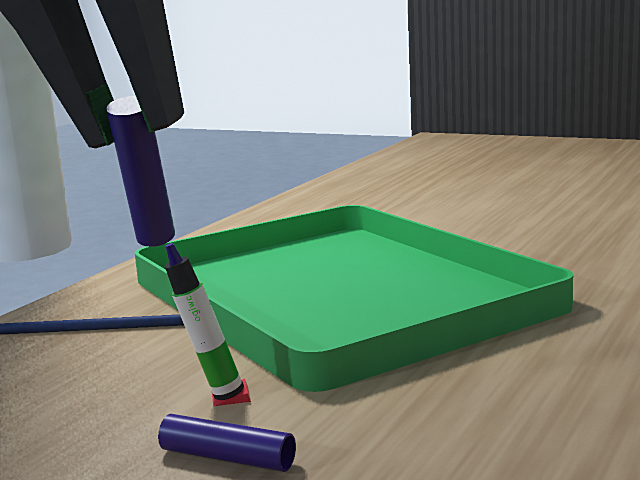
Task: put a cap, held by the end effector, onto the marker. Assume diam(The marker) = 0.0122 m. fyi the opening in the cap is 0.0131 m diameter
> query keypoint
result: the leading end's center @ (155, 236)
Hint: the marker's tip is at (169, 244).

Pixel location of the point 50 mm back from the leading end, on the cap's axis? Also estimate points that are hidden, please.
(130, 119)
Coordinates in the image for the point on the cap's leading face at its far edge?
(153, 226)
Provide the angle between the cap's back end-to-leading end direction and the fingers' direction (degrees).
21°
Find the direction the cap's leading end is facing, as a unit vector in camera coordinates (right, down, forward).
[0.08, 0.82, 0.56]
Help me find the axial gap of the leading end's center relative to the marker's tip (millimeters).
18 mm
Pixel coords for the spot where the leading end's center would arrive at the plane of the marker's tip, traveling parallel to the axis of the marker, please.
(173, 278)
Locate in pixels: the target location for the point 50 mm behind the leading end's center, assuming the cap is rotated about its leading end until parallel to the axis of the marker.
(105, 113)
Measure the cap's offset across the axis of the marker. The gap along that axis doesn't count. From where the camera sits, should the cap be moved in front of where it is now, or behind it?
behind
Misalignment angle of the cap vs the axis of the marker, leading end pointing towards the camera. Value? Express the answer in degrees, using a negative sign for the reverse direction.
-19
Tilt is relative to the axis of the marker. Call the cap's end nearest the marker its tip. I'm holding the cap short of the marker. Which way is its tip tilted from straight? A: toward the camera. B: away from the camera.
B
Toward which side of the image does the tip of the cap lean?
Left
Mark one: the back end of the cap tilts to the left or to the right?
right
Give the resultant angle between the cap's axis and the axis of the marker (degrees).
21°
